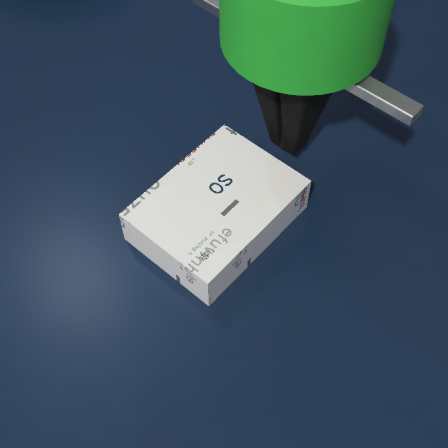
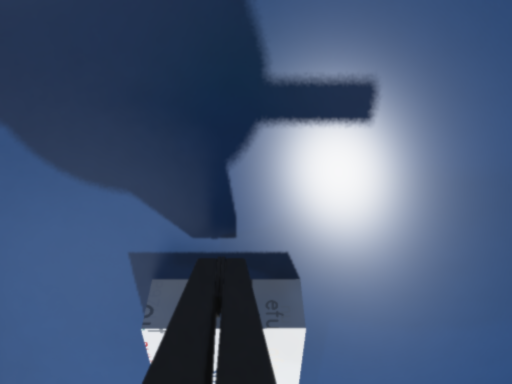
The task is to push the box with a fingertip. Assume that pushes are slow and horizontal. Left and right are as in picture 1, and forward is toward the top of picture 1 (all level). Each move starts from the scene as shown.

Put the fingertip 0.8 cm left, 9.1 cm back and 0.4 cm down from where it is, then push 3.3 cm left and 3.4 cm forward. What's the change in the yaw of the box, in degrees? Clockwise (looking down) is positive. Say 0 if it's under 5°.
15

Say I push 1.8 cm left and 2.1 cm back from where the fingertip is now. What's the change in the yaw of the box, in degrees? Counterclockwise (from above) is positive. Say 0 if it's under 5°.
0

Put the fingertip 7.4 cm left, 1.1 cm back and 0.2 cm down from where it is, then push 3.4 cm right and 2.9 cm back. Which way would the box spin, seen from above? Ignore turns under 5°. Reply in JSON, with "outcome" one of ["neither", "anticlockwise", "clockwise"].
{"outcome": "neither"}

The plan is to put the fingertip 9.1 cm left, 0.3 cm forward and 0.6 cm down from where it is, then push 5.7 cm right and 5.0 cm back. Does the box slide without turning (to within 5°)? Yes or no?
Yes

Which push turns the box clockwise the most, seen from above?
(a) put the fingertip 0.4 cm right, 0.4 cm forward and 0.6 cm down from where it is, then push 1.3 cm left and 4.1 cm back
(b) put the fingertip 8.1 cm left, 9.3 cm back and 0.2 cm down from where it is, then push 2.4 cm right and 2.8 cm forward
(a)

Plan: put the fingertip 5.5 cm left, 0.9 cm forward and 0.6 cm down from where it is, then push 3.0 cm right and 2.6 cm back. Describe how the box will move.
It slides, and turns clockwise by about 30° (seen from above).

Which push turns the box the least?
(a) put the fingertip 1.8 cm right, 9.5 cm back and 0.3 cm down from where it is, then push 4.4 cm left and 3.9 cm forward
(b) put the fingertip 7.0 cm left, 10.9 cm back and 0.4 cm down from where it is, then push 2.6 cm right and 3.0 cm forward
(a)

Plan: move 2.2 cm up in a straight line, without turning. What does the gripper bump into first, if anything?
Nothing

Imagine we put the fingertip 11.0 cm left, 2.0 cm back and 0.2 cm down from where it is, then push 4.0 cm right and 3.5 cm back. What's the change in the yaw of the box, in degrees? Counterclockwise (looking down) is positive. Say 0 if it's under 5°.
19

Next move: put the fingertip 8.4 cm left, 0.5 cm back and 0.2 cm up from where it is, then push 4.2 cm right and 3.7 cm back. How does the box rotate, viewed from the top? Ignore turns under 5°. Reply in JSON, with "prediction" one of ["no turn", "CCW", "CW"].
{"prediction": "no turn"}

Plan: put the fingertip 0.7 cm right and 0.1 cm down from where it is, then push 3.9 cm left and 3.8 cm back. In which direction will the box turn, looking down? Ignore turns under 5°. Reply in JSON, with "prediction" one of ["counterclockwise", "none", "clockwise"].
{"prediction": "none"}
